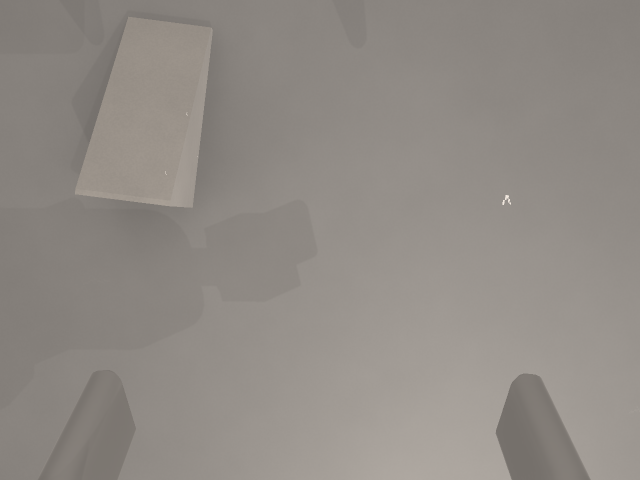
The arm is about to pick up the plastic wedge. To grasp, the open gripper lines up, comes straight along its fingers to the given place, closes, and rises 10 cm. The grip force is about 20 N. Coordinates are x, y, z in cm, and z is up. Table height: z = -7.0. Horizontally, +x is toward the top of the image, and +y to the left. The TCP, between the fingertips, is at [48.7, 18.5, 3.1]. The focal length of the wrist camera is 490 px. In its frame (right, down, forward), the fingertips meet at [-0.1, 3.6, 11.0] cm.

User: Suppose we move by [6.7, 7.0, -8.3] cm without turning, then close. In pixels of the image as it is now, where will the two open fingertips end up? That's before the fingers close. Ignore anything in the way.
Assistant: [28, 147] and [244, 149]

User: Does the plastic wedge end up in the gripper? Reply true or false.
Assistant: true
